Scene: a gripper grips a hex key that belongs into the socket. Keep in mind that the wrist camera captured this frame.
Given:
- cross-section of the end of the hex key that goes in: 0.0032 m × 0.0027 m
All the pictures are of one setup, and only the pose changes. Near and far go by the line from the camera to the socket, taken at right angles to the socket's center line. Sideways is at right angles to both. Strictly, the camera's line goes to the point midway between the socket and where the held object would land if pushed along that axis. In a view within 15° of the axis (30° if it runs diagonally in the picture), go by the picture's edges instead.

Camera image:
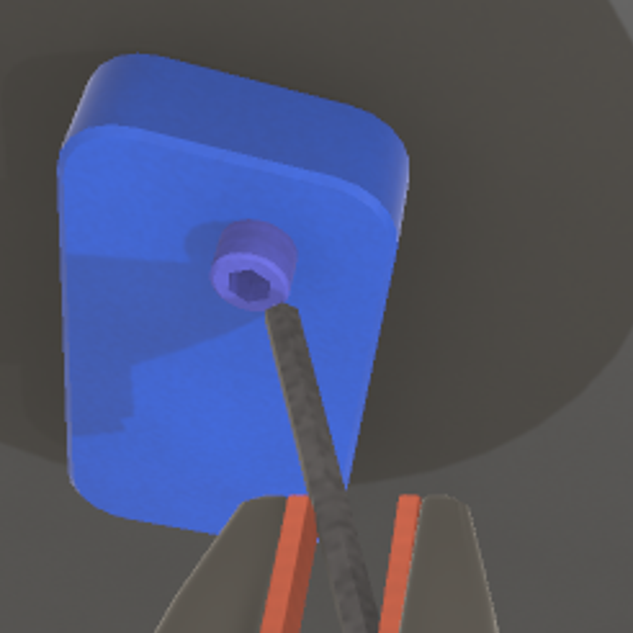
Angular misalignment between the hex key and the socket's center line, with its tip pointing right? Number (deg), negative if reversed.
-20
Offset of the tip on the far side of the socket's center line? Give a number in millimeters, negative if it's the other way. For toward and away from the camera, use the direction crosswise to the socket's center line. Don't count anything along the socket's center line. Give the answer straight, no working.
0
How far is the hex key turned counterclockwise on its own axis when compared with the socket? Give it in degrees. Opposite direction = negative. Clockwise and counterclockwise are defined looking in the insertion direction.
3
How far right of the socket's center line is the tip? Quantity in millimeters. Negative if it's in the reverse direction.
3
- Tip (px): (280, 313)
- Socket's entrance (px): (249, 285)
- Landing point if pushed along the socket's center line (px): (284, 298)

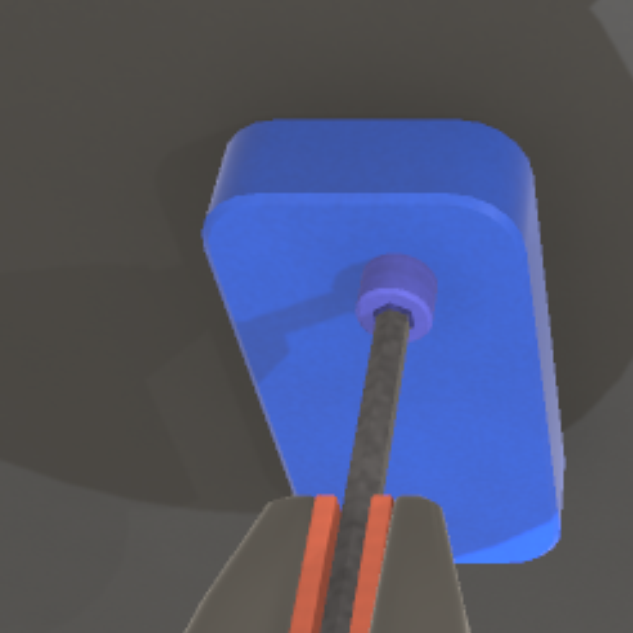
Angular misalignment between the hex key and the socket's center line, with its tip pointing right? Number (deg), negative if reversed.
0
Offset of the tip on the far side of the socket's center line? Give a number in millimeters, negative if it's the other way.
0
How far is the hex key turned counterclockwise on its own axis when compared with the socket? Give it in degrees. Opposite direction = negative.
0
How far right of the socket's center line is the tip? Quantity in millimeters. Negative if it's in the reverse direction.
0
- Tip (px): (393, 320)
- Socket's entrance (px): (393, 319)
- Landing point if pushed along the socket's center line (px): (393, 319)

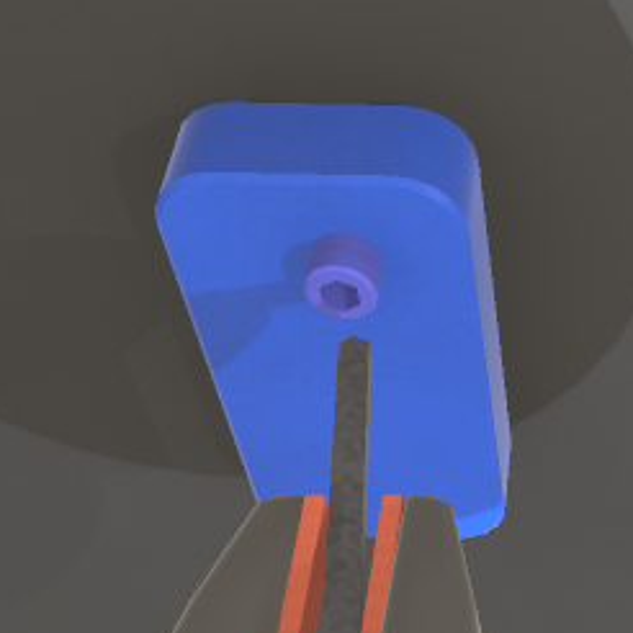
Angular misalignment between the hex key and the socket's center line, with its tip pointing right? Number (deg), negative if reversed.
-5
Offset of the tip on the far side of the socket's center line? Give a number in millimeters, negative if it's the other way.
0
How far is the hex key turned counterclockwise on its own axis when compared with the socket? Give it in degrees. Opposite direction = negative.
1
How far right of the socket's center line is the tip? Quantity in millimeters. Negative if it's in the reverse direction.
2
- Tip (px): (355, 348)
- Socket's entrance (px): (340, 296)
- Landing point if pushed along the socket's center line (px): (364, 303)

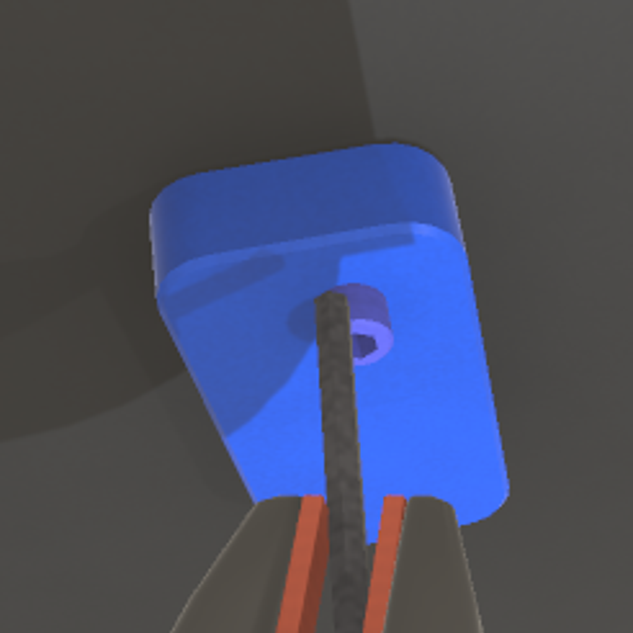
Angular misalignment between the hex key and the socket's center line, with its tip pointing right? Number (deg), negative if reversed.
4
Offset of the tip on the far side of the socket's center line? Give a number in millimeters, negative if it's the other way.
-10
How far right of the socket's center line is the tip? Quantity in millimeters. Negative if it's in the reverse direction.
-2
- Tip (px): (331, 300)
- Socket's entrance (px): (357, 346)
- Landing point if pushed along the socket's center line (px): (328, 277)

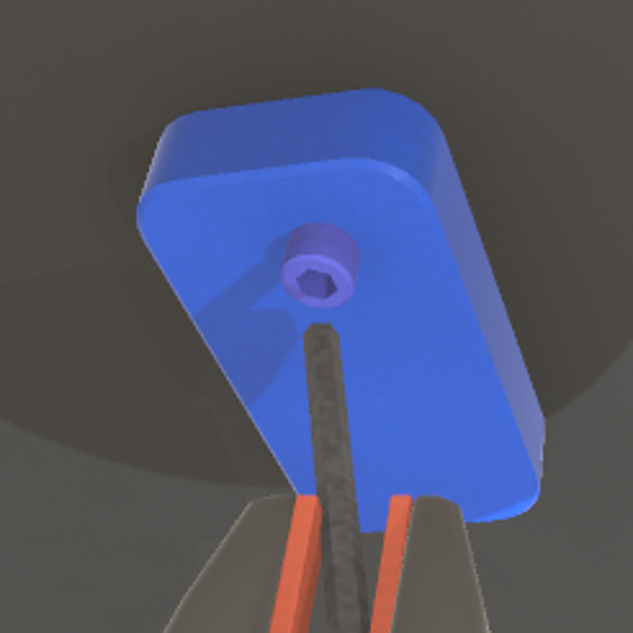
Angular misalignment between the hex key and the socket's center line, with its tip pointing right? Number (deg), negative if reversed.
-11
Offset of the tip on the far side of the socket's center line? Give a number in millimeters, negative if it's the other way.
-3
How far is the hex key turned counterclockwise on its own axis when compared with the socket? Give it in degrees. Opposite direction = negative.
10
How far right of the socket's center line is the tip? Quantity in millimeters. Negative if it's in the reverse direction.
1
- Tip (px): (320, 333)
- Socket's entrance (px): (316, 284)
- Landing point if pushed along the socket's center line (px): (334, 269)

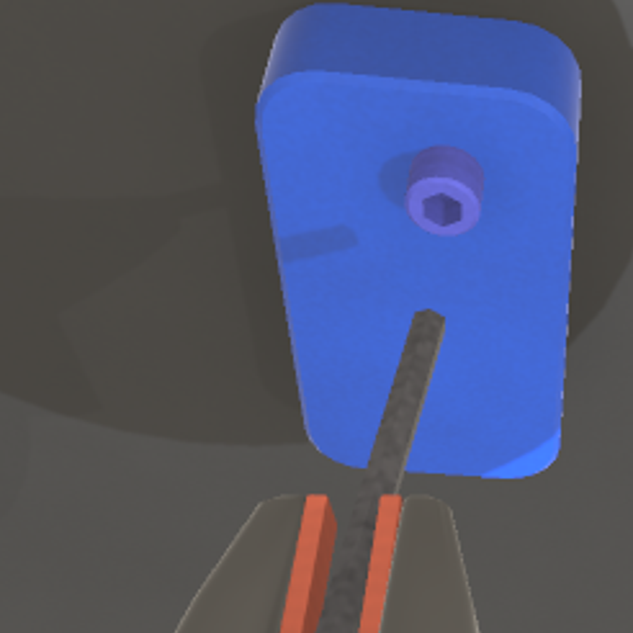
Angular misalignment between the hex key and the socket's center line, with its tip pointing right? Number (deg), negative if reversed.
6
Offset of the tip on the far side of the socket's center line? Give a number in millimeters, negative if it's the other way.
4
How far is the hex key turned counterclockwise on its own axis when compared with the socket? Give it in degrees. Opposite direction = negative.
-1
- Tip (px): (430, 319)
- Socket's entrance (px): (442, 210)
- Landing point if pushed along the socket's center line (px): (441, 245)
